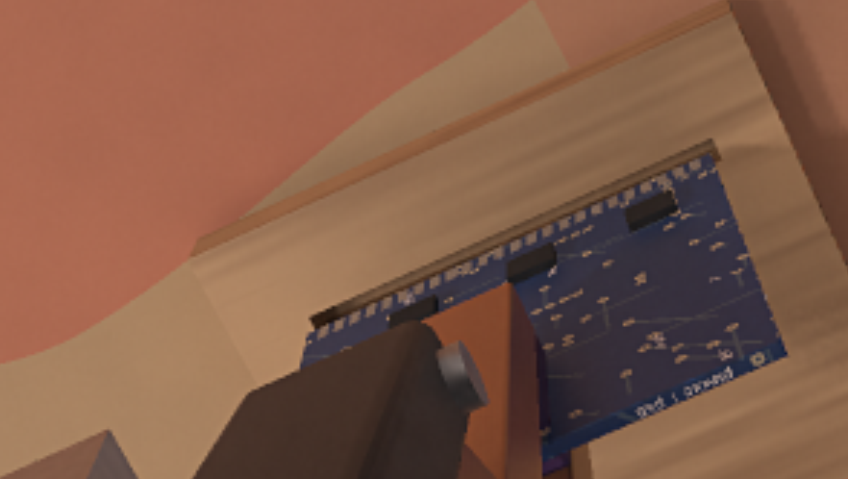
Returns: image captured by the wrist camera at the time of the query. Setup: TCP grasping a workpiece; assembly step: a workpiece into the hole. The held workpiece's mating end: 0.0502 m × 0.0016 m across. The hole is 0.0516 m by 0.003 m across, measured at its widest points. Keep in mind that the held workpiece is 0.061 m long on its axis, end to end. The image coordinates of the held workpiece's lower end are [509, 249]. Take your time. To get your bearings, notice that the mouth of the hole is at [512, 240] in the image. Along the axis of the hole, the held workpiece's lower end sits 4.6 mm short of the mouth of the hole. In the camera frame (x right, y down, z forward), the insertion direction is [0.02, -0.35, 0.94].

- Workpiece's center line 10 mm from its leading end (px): [510, 277]
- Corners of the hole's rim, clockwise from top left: [308, 317], [712, 137], [722, 160], [319, 338]
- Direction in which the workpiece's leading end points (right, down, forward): [-0.02, -0.32, 0.95]
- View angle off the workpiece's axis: 18 deg
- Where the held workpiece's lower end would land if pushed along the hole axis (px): [510, 236]
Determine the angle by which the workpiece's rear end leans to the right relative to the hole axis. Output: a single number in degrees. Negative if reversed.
2
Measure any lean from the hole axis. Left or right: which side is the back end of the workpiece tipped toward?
Right
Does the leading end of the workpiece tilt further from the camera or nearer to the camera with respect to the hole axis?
Further
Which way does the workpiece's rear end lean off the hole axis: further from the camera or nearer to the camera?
Nearer
